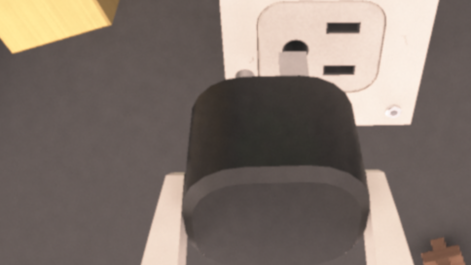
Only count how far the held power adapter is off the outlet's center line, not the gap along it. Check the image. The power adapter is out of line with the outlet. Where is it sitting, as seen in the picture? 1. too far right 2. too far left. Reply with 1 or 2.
2
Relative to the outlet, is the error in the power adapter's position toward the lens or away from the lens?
Away from the lens
